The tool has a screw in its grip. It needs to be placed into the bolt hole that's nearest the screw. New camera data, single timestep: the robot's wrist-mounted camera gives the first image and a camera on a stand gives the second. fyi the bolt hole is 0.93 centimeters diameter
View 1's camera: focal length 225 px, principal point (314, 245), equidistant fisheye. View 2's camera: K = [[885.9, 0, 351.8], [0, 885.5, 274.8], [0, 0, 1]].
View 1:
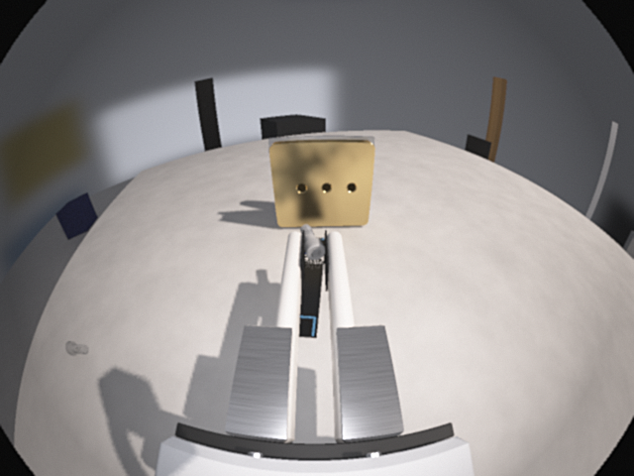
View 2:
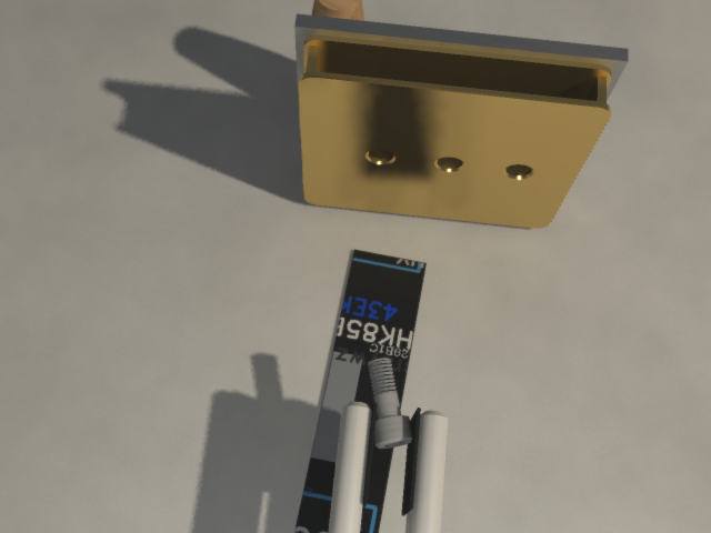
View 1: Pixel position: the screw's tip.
(305, 229)

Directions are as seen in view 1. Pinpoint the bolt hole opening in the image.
(301, 188)

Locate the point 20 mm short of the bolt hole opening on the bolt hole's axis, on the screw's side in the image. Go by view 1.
(300, 196)

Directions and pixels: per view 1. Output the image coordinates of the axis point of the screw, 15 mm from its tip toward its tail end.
(311, 241)

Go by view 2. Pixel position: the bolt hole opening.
(380, 157)

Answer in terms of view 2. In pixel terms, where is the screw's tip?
(379, 361)

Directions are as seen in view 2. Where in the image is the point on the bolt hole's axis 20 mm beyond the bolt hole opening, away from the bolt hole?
(375, 206)

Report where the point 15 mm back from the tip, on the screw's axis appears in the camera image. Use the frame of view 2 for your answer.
(387, 405)

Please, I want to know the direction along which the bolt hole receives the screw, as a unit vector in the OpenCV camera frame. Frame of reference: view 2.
[0.10, -0.92, 0.37]

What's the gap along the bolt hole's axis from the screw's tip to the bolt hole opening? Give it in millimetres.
76.4 mm

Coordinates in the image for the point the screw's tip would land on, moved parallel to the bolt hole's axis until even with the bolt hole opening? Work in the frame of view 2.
(398, 157)

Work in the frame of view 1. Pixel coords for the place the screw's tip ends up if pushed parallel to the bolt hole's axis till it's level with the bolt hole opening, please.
(308, 187)

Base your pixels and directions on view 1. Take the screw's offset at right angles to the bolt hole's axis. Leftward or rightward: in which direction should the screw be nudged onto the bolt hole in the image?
Leftward

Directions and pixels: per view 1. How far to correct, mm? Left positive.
6.4 mm

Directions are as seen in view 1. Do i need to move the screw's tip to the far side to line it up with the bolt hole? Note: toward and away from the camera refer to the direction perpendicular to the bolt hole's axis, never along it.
Yes

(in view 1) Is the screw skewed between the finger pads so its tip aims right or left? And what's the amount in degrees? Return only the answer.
15.7° left
